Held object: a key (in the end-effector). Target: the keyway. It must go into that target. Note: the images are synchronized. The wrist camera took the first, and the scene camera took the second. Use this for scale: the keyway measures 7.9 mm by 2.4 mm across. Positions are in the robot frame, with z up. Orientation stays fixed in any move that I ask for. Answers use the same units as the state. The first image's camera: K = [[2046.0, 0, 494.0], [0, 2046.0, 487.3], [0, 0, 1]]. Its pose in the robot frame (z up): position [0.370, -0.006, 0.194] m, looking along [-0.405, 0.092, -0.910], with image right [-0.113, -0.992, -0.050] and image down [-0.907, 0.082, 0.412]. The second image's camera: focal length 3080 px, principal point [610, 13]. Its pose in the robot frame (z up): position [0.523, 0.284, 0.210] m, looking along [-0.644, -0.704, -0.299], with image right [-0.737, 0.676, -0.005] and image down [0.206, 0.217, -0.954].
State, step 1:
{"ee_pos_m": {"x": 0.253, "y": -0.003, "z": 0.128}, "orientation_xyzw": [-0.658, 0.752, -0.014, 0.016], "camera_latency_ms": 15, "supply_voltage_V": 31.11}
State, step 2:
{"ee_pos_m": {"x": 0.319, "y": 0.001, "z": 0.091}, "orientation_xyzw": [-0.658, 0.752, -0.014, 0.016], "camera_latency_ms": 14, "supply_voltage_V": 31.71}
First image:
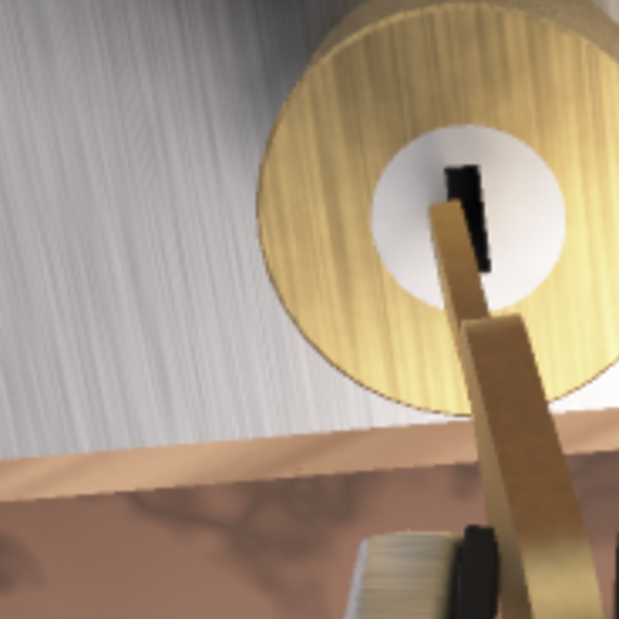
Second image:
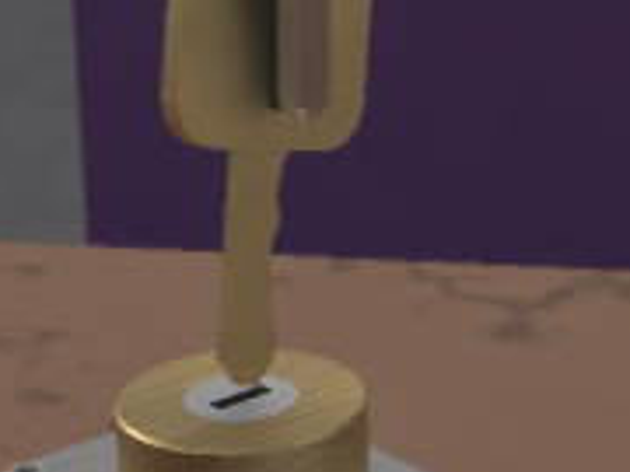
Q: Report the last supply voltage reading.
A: 31.71 V
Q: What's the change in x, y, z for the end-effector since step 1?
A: {"x": 0.066, "y": 0.004, "z": -0.037}
